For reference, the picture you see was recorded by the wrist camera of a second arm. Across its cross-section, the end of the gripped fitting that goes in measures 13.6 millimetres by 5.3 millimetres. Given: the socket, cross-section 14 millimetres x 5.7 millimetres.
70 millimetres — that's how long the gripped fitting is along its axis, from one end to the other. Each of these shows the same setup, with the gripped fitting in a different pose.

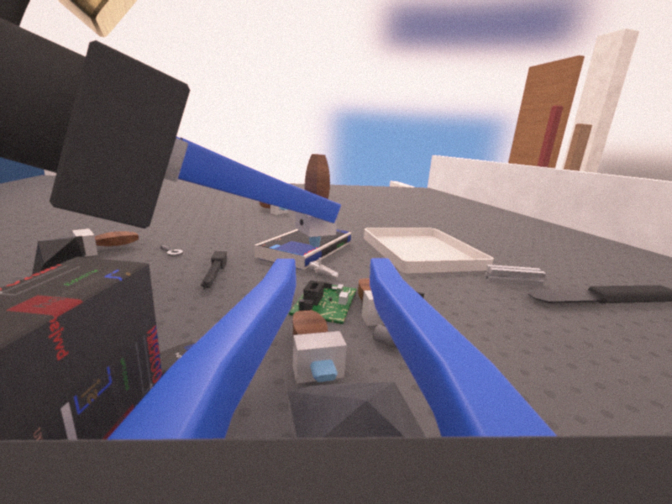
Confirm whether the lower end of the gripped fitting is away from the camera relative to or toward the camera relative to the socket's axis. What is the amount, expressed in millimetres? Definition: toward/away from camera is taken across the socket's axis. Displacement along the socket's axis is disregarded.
6.3 mm toward

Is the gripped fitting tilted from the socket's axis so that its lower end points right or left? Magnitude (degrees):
0°

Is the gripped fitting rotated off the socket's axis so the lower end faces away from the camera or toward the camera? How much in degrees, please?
1° toward

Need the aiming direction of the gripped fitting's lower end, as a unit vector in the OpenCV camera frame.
[-0.06, 0.95, 0.31]

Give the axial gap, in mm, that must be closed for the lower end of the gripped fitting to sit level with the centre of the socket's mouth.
38.1 mm

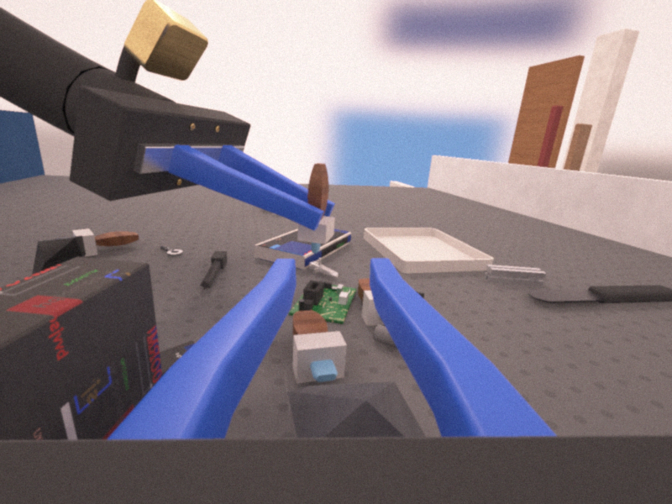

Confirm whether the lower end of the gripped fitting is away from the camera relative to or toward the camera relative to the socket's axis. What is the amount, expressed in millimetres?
0.0 mm

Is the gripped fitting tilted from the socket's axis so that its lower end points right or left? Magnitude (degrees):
0°

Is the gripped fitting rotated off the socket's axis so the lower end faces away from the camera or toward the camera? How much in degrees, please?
0°

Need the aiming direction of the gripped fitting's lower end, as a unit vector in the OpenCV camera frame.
[-0.06, 0.95, 0.31]

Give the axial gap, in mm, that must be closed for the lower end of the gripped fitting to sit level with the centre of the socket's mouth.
31.1 mm

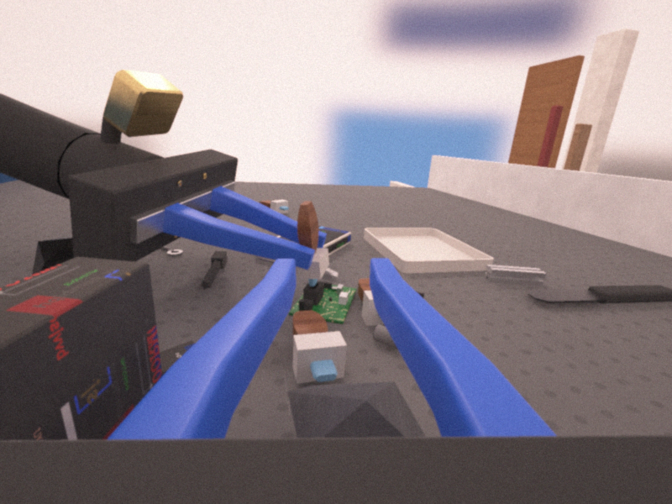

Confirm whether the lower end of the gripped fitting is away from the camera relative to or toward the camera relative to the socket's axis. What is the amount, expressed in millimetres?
1.7 mm away

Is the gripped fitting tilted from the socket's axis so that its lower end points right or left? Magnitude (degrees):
7° right

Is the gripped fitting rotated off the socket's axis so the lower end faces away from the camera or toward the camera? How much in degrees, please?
3° away

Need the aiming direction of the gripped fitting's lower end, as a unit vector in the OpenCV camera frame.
[0.06, 0.92, 0.38]

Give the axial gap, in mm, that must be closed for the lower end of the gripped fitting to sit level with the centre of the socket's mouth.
1.6 mm

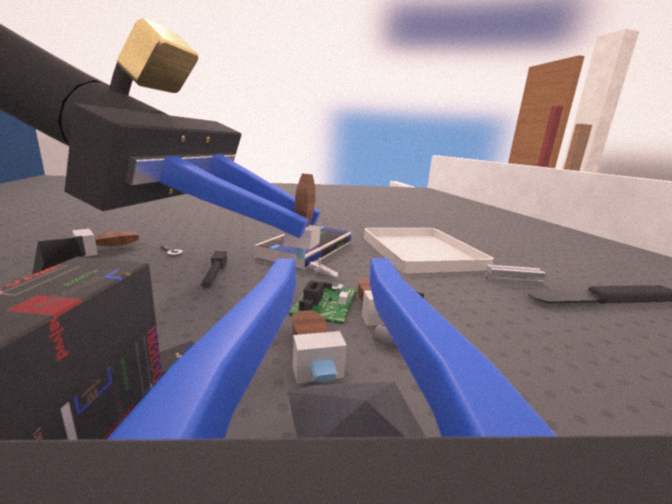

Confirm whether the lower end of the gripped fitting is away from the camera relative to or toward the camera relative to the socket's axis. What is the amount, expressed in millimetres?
7.5 mm away

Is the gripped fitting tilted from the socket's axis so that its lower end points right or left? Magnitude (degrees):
2° left

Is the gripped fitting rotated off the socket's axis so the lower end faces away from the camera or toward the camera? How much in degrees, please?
6° toward

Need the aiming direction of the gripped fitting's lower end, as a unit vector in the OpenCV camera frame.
[-0.10, 0.97, 0.21]

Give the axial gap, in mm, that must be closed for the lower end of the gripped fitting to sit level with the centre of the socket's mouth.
22.1 mm

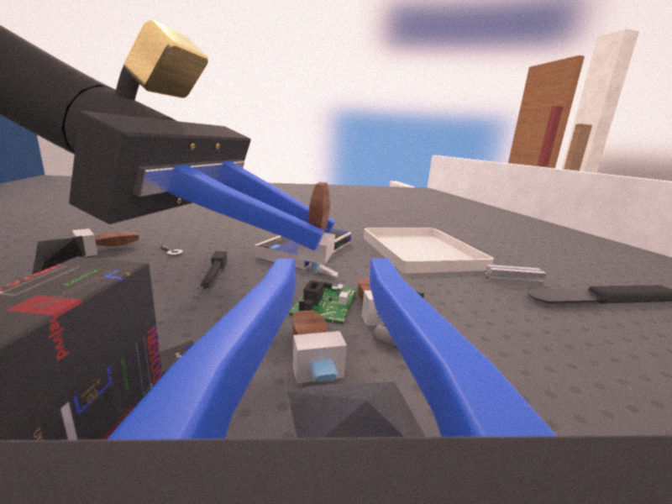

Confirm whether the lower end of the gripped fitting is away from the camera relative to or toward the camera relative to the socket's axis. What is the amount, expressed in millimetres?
4.0 mm toward

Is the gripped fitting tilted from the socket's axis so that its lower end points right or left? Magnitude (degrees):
1° left

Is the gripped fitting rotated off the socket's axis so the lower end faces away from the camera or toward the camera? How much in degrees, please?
4° away

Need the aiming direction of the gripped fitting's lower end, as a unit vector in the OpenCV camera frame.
[-0.09, 0.92, 0.37]

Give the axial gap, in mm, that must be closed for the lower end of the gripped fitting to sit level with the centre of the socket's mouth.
17.7 mm

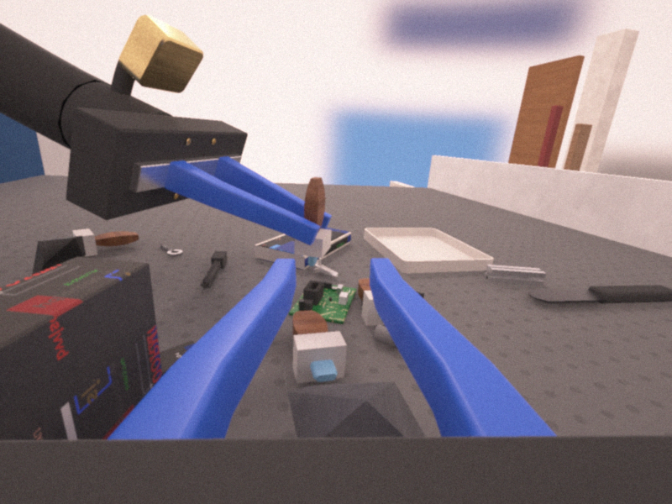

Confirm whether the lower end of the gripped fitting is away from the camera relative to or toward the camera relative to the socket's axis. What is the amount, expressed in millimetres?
2.0 mm toward

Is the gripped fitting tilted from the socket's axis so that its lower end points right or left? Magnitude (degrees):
0°

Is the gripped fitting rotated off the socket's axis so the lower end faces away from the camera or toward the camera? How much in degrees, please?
1° away

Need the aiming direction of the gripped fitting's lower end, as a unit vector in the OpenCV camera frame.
[-0.06, 0.94, 0.33]

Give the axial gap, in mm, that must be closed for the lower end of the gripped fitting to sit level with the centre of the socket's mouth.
20.6 mm

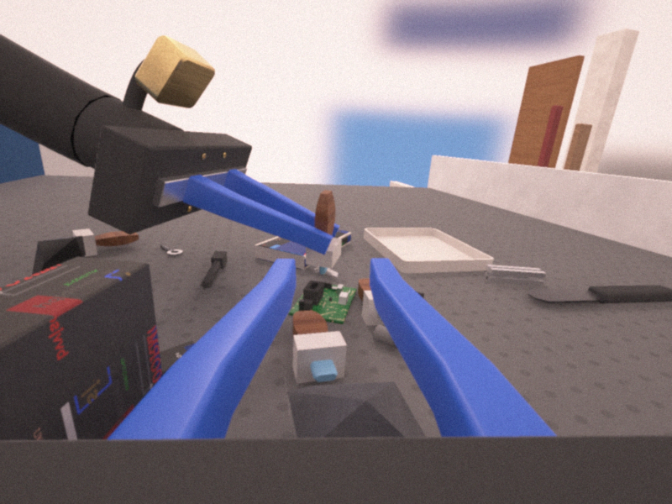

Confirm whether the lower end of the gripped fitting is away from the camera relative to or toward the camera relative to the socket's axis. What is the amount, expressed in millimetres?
8.4 mm away

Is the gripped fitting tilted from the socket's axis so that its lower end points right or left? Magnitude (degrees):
1° right

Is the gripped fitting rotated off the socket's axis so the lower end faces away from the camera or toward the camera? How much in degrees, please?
6° away

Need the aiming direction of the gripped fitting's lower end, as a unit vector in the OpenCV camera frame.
[-0.04, 0.91, 0.42]

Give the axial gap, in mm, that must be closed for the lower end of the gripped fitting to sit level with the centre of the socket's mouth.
10.4 mm

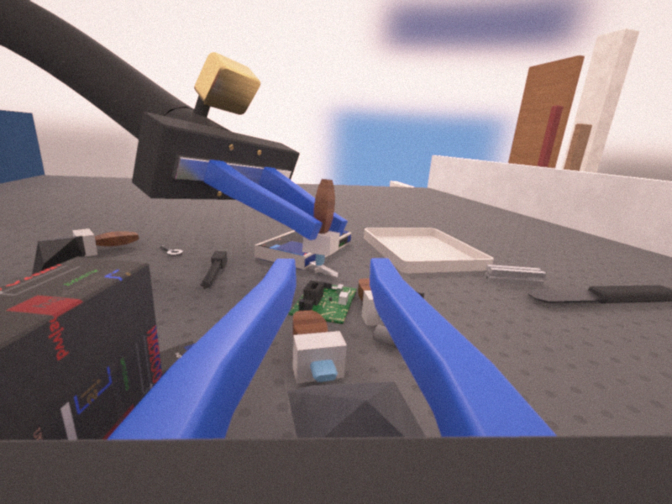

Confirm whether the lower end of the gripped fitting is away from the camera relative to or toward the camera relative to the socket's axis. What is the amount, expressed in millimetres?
1.1 mm away

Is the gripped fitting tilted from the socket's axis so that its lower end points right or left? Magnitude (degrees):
2° left

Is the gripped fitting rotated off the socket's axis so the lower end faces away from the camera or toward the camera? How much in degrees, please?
7° toward

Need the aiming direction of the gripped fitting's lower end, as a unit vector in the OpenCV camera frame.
[-0.09, 0.98, 0.20]

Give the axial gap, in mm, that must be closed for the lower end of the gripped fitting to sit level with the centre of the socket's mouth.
19.3 mm
